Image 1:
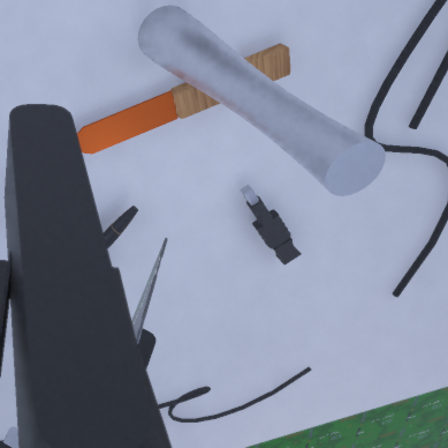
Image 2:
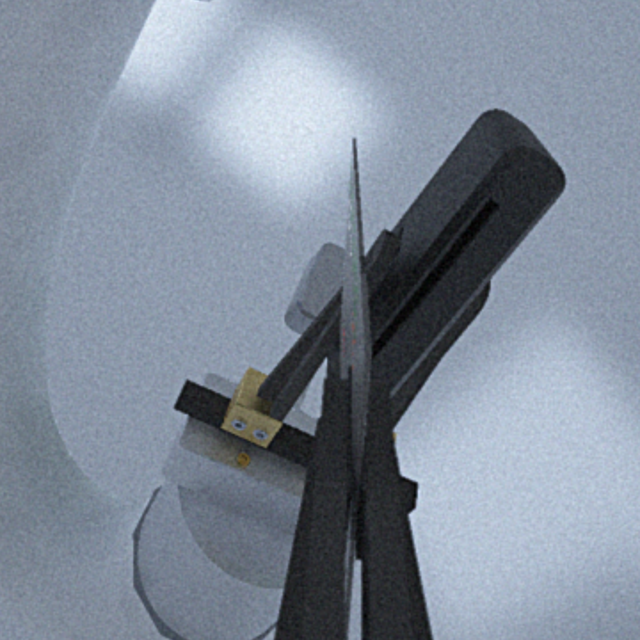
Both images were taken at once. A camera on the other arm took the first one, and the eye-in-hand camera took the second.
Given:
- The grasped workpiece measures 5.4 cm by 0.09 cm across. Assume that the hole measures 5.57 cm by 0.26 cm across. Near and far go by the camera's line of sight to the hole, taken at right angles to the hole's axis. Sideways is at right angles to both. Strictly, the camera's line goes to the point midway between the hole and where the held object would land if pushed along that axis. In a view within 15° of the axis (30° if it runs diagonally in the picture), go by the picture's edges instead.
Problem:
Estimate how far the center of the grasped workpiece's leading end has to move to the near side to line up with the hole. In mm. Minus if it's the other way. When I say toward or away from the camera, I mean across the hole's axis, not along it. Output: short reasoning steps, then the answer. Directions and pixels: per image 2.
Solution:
Tip at (347, 238), hole at (428, 285)
Gap along the axis ≈ 0.4 mm
Pushed straight in, it lands at (347, 238)
Its miss has a component of 54.6 px to the near side
Scale that way ≈ 3.51 px/mm
Offset = 54.6 / 3.51 = 15.6 mm
Answer: -15.6

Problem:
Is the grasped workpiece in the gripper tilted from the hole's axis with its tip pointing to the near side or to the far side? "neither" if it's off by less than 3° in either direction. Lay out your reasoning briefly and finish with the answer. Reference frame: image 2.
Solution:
If it were straight, the grasped workpiece would be seen about 26° from end-on
It's seen about 27° from end-on
Its rear end leans 27 - 26 = 1° to the far side, so its tip points to the near side
Answer: neither

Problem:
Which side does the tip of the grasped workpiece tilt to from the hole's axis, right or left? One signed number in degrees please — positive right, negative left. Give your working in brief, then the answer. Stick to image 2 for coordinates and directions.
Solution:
Tip at (347, 238)
50 mm back along its center line: (351, 359)
If it were straight, that would be at (346, 356)
The difference has a component of 3.9 px right
At about 5.33 px/mm, that's 3.9 / 5.33 = 0.7 mm
Its rear end leans asin(0.7 / 50) = 1° that way, so its tip points left
Answer: -1

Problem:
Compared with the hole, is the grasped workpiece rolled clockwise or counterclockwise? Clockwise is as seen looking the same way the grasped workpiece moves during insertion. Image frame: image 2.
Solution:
counterclockwise

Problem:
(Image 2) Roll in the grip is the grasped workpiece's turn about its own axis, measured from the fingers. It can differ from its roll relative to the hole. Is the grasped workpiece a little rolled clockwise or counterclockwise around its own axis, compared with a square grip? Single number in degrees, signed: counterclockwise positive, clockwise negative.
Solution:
0
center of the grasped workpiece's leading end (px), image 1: (146, 307)
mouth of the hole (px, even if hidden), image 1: (59, 308)
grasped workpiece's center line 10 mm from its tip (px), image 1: (138, 326)
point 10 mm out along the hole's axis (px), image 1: (55, 327)
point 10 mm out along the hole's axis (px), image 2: (432, 306)
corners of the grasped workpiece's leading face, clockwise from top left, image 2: (352, 143), (355, 143), (343, 326), (340, 325)
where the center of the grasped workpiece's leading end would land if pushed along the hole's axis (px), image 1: (147, 306)
